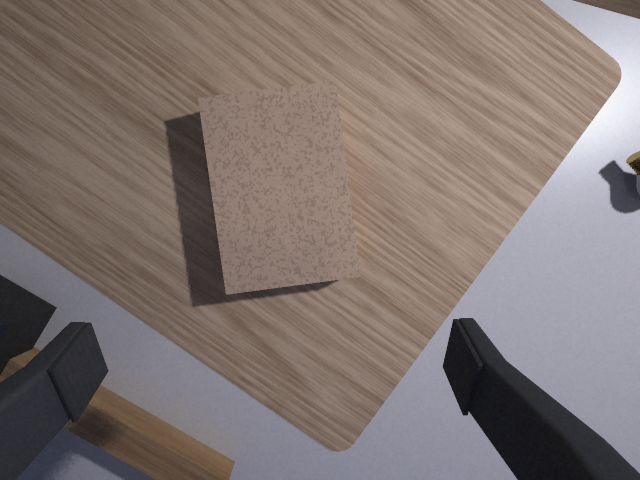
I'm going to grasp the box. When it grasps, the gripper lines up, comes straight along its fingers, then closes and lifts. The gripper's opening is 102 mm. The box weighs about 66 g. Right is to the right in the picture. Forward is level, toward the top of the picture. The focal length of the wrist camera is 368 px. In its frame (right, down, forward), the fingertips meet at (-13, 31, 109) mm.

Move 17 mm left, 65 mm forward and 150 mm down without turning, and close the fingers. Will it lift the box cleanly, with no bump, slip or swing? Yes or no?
No
